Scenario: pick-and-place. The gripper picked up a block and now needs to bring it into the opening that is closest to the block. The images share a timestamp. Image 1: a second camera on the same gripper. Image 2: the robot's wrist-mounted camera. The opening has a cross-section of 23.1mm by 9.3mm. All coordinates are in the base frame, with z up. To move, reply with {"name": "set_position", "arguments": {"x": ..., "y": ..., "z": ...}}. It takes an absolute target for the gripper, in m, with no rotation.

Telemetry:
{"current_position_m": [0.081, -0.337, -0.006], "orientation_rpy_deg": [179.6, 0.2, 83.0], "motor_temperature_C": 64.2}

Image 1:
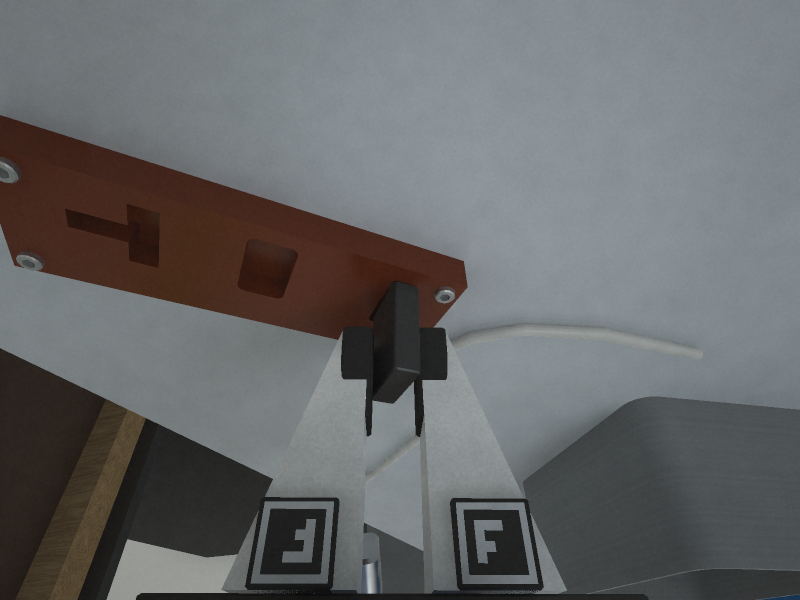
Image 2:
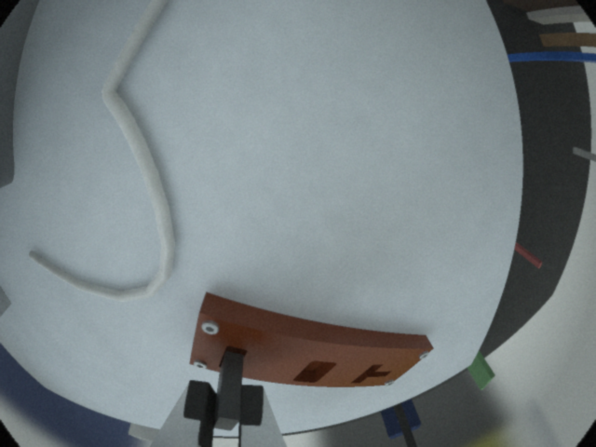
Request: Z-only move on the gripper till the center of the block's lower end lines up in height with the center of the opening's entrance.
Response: {"name": "set_position", "arguments": {"x": 0.081, "y": -0.337, "z": -0.007}}

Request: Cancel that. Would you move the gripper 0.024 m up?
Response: {"name": "set_position", "arguments": {"x": 0.081, "y": -0.337, "z": 0.018}}
